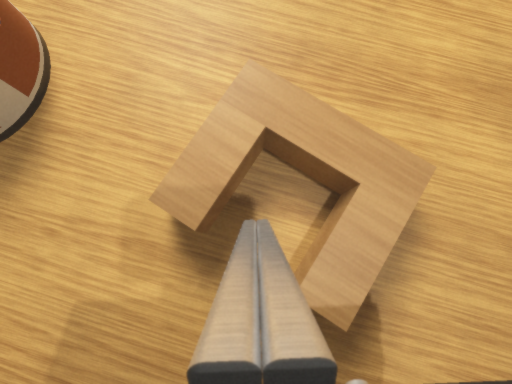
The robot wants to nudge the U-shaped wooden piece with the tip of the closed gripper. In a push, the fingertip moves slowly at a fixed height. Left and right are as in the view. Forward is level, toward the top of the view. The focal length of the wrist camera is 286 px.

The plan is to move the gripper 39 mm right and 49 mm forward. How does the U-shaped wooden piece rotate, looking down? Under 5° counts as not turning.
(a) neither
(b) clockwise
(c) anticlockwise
a

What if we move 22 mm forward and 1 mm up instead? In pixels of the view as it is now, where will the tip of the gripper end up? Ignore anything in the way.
[256, 184]

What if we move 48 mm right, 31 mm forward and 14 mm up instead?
[380, 153]

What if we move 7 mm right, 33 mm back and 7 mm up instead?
[275, 323]

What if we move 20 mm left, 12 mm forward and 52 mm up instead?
[178, 183]
